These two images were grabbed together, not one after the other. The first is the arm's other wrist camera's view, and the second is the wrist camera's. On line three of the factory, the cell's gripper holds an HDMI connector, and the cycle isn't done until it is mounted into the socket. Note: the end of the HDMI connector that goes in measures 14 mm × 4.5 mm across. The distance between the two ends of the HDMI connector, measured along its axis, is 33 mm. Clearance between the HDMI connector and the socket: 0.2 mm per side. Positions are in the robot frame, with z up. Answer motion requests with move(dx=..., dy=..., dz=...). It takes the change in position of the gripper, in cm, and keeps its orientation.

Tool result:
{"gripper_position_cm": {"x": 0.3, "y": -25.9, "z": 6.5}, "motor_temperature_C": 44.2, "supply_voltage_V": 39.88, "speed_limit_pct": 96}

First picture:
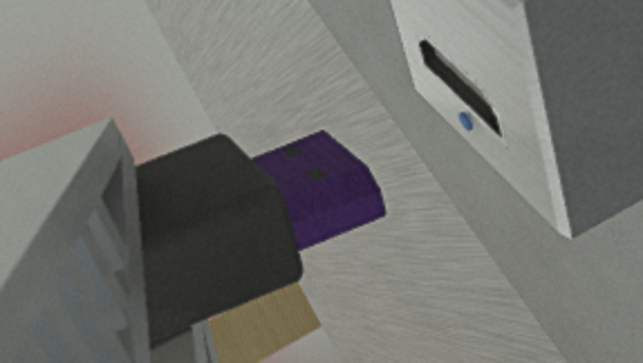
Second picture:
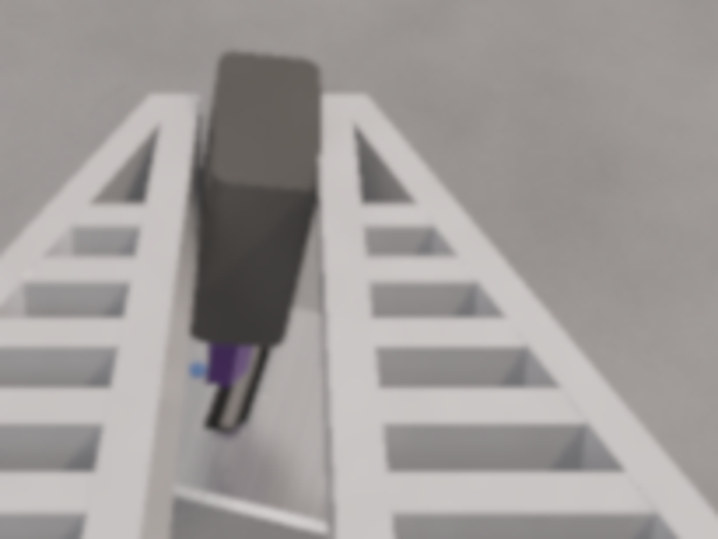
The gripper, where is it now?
{"x": 0.3, "y": -25.9, "z": 6.5}
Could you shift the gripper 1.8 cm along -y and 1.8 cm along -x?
move(dx=-1.8, dy=-1.8, dz=0.0)
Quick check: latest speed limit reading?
96%
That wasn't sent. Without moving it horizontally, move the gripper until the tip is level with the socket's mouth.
move(dx=0.0, dy=0.0, dz=-1.4)
